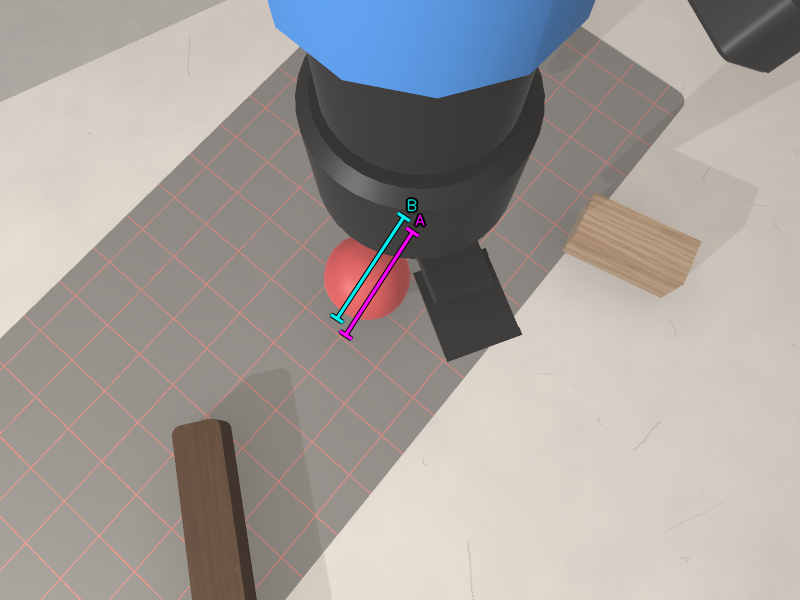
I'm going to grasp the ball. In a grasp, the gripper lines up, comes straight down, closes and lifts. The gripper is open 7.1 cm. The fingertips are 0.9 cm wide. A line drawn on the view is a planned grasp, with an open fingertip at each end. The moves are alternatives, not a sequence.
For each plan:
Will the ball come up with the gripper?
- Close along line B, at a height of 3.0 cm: Yes
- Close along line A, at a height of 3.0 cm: Yes
